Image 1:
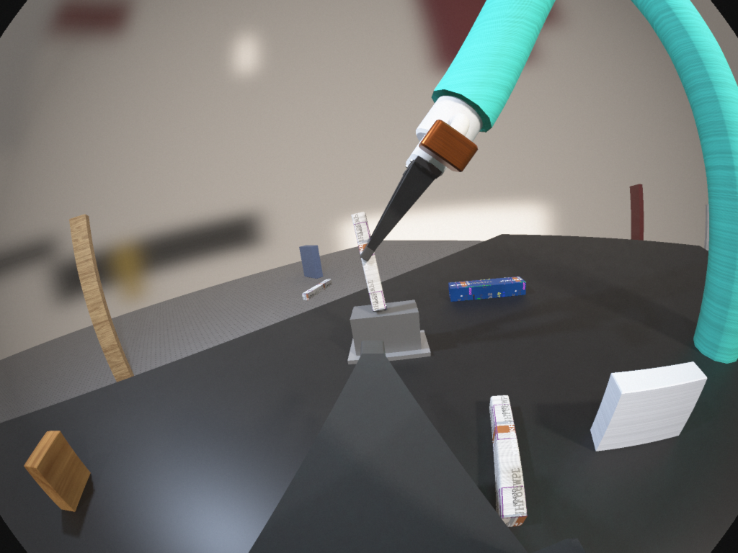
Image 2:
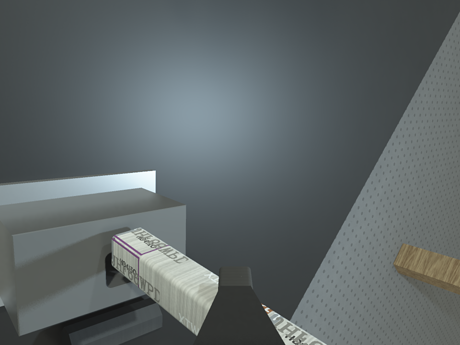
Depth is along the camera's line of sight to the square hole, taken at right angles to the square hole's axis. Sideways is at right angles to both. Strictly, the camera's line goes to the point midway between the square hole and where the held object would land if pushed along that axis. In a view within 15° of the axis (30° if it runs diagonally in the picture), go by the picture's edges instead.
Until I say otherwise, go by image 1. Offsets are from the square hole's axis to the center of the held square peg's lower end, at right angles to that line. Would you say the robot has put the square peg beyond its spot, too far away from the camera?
No

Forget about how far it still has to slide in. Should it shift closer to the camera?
No

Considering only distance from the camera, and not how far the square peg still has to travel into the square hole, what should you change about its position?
Move it farther from the camera

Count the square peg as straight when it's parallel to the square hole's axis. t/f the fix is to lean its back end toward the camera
true

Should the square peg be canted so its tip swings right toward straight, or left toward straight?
Left

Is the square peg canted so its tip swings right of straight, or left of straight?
Right

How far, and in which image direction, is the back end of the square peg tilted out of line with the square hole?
5° to the left
